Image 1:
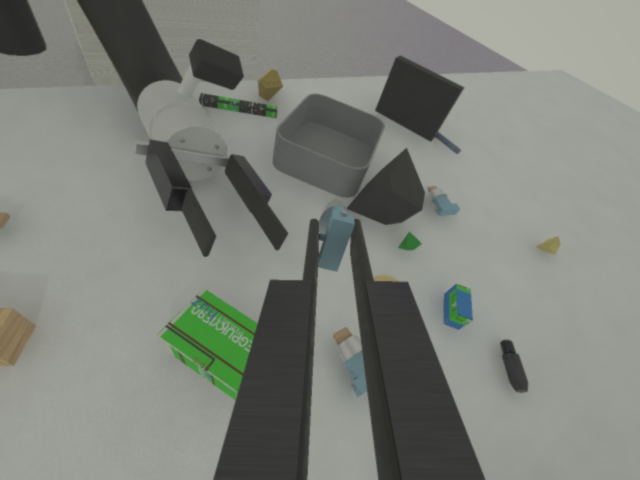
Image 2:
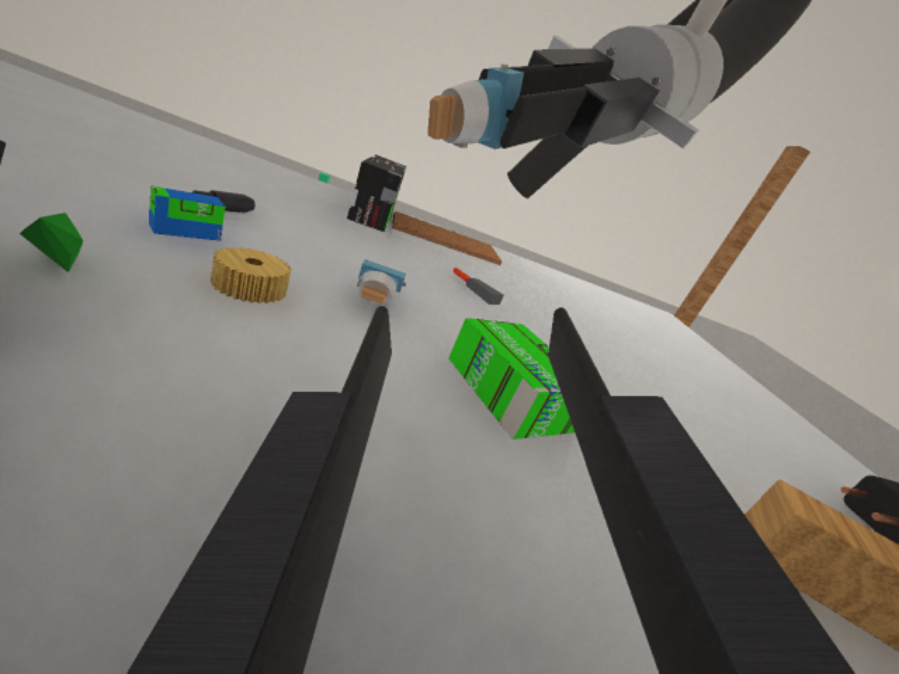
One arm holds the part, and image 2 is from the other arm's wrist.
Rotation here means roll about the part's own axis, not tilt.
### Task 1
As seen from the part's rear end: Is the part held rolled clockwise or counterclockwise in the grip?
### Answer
Clockwise
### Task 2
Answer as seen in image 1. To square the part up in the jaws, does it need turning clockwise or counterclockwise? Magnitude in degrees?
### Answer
15° counterclockwise
